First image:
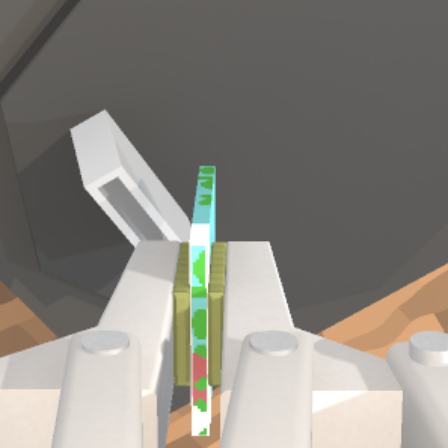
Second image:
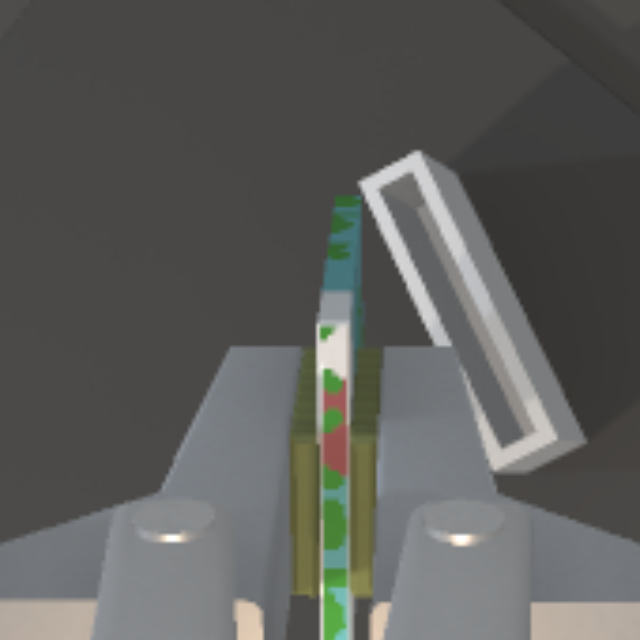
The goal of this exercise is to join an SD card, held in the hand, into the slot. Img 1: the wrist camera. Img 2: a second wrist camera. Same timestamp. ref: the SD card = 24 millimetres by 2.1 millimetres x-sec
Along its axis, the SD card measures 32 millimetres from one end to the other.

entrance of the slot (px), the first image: (149, 233)
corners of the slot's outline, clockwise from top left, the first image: (97, 188), (117, 176), (196, 274), (177, 285)
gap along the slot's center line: 7.4 mm
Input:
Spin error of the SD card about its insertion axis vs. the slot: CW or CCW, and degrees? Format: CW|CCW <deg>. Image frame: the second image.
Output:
CW 29
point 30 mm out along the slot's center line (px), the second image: (353, 269)
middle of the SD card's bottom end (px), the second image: (350, 332)
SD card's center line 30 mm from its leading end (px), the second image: (336, 481)
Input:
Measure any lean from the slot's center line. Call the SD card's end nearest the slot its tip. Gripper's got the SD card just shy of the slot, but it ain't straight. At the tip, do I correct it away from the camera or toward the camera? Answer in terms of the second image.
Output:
Toward
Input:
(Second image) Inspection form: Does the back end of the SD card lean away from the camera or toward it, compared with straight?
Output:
The back end leans 22° toward the camera.
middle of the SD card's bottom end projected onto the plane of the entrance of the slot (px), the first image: (196, 212)
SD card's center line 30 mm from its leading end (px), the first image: (200, 334)
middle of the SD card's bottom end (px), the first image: (208, 245)
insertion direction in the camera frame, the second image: [0.28, 0.19, 0.94]
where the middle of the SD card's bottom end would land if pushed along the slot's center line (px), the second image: (375, 338)
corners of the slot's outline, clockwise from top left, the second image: (378, 188), (411, 170), (536, 431), (501, 449)
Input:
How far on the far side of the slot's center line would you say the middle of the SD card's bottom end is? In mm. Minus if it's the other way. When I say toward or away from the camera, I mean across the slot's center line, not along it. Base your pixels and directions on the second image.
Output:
6.1
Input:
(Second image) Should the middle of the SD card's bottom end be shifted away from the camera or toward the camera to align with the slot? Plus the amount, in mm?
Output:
toward, 6.1 mm
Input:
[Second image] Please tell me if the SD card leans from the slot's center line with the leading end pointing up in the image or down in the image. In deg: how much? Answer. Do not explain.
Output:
up, 18°
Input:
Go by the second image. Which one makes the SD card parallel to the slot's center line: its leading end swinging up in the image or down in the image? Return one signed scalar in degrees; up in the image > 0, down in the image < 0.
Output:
-18
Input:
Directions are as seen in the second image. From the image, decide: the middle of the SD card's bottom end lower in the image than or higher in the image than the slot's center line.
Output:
lower
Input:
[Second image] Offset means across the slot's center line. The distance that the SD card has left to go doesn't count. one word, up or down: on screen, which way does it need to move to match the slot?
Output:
up
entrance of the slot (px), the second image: (455, 307)
